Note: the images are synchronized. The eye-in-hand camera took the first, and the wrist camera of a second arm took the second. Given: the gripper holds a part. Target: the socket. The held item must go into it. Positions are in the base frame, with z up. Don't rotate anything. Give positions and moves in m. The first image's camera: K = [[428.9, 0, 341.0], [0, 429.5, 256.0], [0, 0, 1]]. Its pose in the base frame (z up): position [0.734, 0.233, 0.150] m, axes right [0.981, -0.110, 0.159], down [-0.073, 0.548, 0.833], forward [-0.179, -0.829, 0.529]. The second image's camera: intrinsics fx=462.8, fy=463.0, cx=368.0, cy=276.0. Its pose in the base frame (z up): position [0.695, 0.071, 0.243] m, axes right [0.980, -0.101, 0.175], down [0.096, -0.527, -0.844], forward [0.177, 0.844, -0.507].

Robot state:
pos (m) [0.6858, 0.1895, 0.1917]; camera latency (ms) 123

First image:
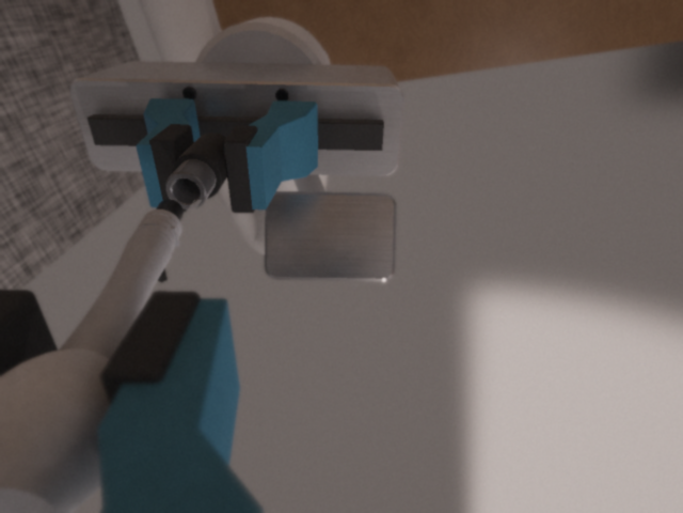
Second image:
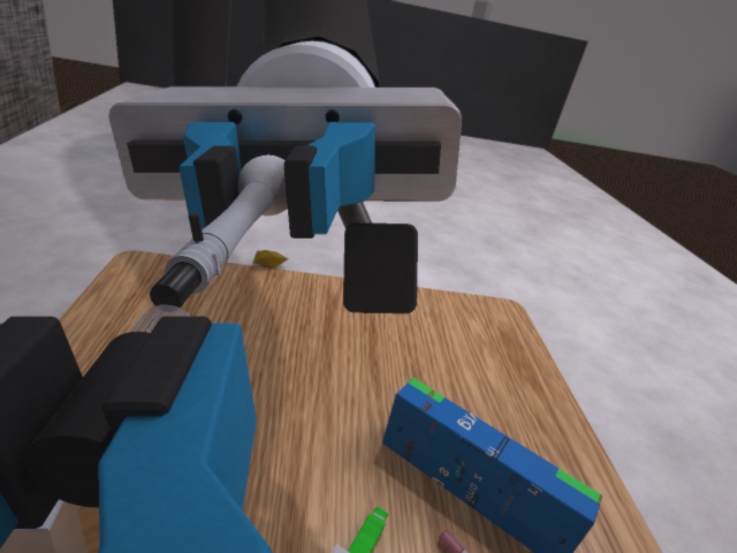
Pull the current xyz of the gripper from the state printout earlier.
[0.6858, 0.1895, 0.1917]
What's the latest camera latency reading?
123 ms
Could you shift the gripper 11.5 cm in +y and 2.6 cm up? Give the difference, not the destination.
[0.0000, 0.1150, 0.0260]
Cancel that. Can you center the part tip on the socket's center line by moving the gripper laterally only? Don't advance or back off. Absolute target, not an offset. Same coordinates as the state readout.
[0.6887, 0.1892, 0.1894]
